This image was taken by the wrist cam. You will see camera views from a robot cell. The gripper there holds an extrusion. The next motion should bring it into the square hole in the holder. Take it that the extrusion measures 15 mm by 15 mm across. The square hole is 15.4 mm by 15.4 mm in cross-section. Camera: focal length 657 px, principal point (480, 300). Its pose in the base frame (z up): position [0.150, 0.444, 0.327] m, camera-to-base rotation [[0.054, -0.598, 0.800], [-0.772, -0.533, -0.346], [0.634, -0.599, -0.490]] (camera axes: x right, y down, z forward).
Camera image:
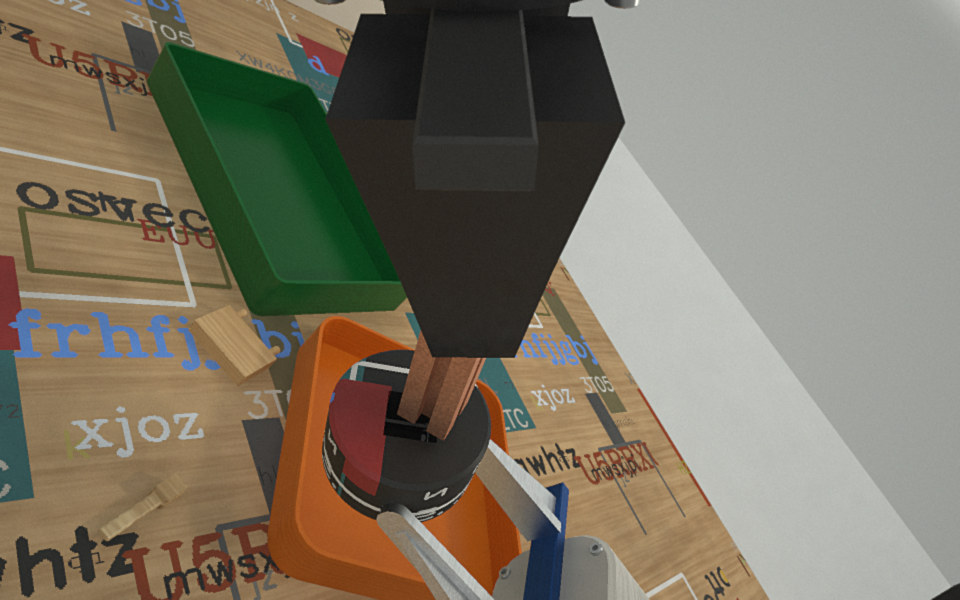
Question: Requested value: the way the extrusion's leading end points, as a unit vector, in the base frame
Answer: [0.18, -0.41, -0.89]
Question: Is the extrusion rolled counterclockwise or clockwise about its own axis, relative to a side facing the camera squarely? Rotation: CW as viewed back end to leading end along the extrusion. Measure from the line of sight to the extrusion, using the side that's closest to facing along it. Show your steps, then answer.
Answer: Across its leading end, its midline runs from (410, 395) to (455, 421)
Square to the camera, that would run from (408, 399) to (457, 416)
So it's rolled about 12° clockwise
Answer: Clockwise
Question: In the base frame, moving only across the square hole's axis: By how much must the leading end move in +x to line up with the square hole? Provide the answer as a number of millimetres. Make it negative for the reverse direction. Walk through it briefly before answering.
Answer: Move right ≈ -4.8 mm, along [-0.14, -0.92, 0.38]
Move away from the camera ≈ -1.0 mm, along [0.98, -0.07, 0.19]
x: -4.8 × -0.14 + -1.0 × 0.98 = -0.3 mm
Answer: -0.3
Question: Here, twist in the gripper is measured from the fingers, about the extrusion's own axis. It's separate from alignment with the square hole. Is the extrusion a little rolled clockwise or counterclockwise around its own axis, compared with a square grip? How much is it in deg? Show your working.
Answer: Across its leading end, its midline runs from (410, 395) to (455, 421)
Square in the fingers, that would run from (407, 404) to (458, 411)
So it's rolled about 25° clockwise
Answer: Clockwise, 25°
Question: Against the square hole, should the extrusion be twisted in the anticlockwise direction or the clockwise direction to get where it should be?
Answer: anticlockwise
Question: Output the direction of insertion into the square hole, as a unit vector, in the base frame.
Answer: [0.15, -0.40, -0.91]
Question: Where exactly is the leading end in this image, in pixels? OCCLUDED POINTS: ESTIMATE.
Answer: (433, 408)
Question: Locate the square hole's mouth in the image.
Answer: (412, 416)
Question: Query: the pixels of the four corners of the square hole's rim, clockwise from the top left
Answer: (388, 390), (439, 398), (436, 443), (383, 435)
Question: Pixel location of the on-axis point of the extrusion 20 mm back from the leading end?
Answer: (447, 368)
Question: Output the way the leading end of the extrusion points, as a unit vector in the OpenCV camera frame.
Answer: [-0.24, 0.64, 0.73]
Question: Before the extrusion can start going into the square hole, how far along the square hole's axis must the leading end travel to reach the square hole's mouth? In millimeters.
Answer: 5.8 mm
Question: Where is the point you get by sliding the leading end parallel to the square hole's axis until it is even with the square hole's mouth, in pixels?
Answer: (428, 419)
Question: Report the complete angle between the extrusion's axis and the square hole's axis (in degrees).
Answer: 3°
